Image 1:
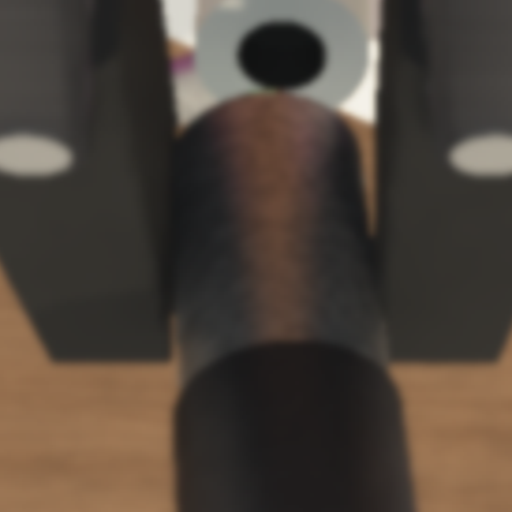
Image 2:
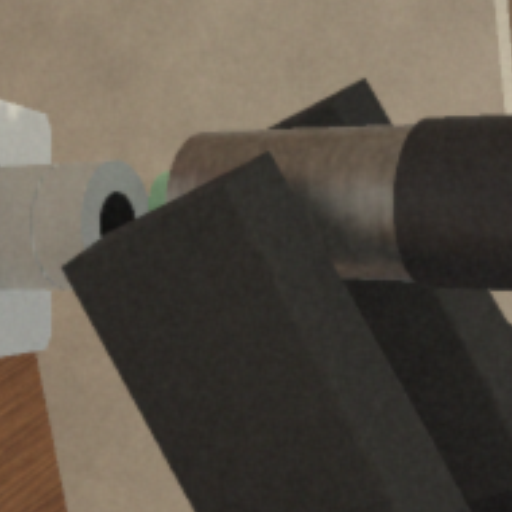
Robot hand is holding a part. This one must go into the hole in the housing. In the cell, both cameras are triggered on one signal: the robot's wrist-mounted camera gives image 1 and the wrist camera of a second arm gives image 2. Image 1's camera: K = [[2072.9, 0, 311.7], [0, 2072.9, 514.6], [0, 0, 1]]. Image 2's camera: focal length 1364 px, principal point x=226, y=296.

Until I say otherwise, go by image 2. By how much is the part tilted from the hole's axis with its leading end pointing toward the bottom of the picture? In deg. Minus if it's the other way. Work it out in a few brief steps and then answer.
Leading end at x=166, y=203
30 mm back along its center line: x=439, y=202
If it were straight, that would be at x=448, y=192
The difference has a component of 10.0 px toward the bottom of the picture
At about 11.06 px/mm, that's 10.0 / 11.06 = 0.9 mm
Its back end leans asin(0.9 / 30) = 2° that way, so its leading end points toward the top of the picture
So: -2

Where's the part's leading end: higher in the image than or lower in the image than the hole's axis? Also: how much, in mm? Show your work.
Leading end at x=166, y=203, hole at x=118, y=225
Gap along the axis ≈ 5.4 mm
Pushed straight in, it lands at x=121, y=205
Its miss has a component of 19.7 px toward the top of the picture
Scale that way ≈ 9.69 px/mm
Offset = 19.7 / 9.69 = 2.0 mm
So: higher, 2.0 mm

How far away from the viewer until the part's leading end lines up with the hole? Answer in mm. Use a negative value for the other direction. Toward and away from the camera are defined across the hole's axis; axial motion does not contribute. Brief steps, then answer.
Image 2: leading end at x=166, y=203, hole at x=118, y=225
Image 1: leading end at x=261, y=121, hole at x=282, y=56
Let g be the gap along the axis, d the offset away from image 2's camera, and s the offset downward in image 2
s ≈ -2.0 mm
In image 2 it looks 5.0 mm out along the axis: 0.84 g + 0.55 d = 5.0
In image 1 it looks -1.4 mm across the axis (right is positive): -0.95 d + 0.32 s = -1.4
Solving: g = 5.4 mm, d = 0.8 mm
So: -0.8

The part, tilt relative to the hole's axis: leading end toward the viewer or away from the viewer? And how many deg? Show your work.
If it were straight, the part would be seen about 59° from end-on
It's seen about 55° from end-on
Its back end leans 59 - 55 = 4° toward the viewer, so its leading end points away from the viewer
So: away, 4 degrees
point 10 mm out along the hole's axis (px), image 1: x=280, y=147
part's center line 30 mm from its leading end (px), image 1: x=288, y=429
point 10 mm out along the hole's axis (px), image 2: x=202, y=222
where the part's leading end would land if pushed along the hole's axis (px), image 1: x=262, y=73

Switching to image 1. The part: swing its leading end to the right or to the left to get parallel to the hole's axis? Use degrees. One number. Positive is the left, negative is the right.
-4

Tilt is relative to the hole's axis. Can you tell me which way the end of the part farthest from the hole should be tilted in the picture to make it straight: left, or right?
Left
